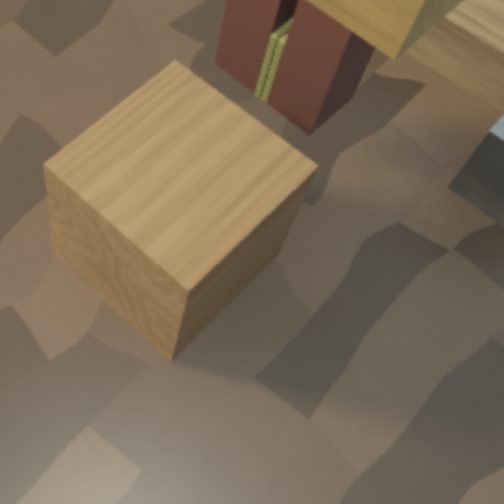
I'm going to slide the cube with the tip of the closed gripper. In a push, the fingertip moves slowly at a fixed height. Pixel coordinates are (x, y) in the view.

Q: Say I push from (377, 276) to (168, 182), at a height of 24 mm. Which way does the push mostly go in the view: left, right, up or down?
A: left

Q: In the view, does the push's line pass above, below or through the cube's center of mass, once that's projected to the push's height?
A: Above it

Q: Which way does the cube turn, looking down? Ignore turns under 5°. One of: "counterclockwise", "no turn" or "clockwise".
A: counterclockwise
